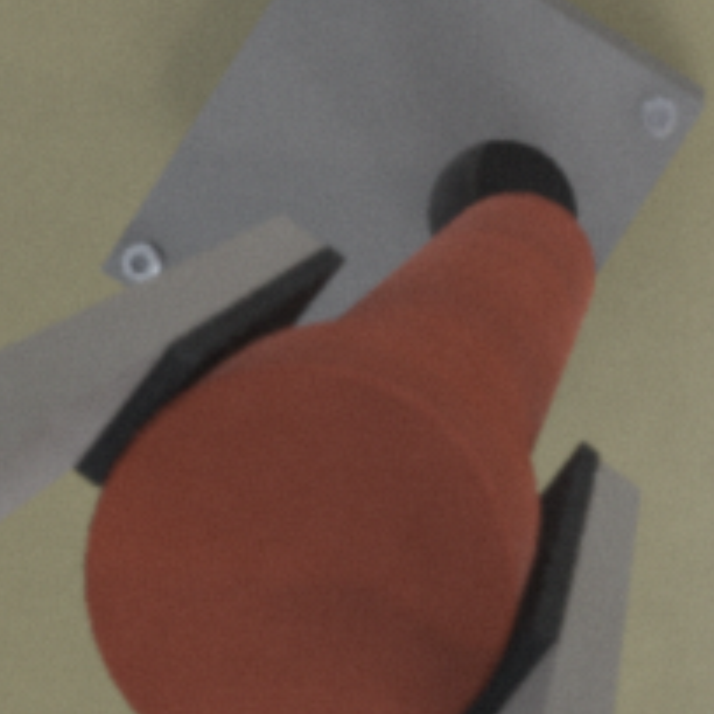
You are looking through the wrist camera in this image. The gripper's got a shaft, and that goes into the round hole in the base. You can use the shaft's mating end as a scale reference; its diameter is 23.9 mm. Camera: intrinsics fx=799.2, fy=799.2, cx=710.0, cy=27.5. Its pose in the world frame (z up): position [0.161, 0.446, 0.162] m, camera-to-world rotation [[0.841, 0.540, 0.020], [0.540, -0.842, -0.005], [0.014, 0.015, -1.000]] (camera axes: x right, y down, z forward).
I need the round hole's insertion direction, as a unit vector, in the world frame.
[0.00, 0.00, -1.00]

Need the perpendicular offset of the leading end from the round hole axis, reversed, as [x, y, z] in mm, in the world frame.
[-7.2, 3.0, 0.0]

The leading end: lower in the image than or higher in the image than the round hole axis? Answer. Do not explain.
Lower

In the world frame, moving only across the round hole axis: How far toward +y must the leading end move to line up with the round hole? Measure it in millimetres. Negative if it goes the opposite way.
3.0

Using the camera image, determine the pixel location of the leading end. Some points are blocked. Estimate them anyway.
(515, 272)

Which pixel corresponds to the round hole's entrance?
(502, 213)

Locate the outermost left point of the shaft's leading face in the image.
(435, 273)

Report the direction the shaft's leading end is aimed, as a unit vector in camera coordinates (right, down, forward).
[-0.01, -0.02, 1.00]

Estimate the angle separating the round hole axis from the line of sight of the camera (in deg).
19

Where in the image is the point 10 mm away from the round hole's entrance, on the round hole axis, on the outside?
(485, 230)

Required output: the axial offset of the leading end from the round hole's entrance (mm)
9.9

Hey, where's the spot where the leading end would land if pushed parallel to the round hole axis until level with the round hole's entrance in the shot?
(529, 253)
